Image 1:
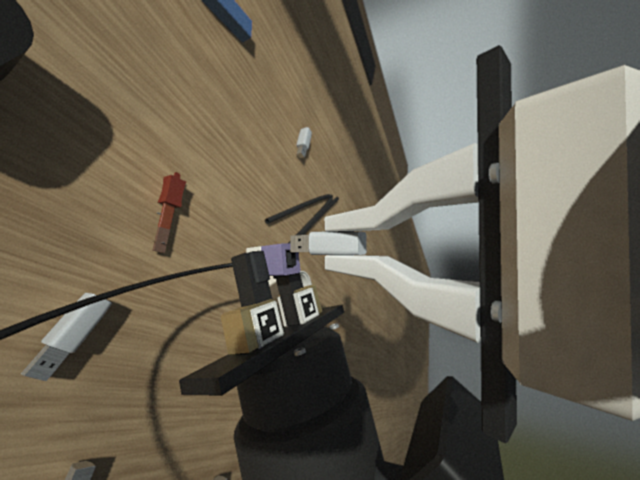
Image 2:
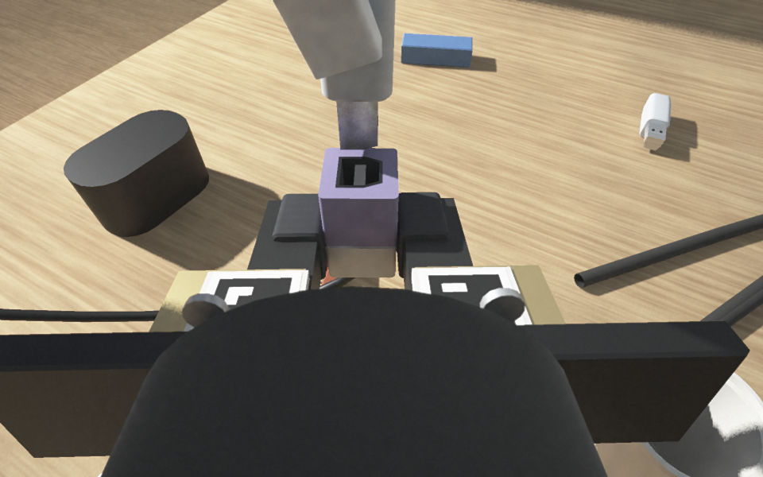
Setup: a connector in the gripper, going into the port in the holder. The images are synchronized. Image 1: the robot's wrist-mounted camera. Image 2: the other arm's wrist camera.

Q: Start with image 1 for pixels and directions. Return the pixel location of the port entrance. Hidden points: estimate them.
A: (291, 258)
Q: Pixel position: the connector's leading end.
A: (294, 243)
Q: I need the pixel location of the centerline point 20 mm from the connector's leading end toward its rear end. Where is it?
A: (329, 243)
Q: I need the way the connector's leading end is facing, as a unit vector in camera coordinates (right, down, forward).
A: [-0.88, 0.01, 0.48]
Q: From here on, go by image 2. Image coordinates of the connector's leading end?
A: (359, 137)
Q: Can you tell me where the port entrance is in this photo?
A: (359, 171)
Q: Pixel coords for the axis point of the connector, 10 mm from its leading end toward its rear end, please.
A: (358, 94)
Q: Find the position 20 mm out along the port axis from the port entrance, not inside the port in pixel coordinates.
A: (355, 73)
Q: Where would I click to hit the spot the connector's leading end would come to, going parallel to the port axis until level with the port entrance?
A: (360, 148)
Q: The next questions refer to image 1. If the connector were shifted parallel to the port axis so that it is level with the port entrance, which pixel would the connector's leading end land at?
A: (289, 244)
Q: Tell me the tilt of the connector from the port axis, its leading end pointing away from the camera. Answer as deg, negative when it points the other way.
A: 0
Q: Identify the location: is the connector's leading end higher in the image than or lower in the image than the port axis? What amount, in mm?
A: 7.4 mm higher
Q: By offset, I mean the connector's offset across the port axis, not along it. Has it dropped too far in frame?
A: No
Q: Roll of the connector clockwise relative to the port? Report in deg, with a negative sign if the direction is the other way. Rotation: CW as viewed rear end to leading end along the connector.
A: 0
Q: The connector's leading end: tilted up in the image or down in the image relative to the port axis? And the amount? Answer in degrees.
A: 6° up
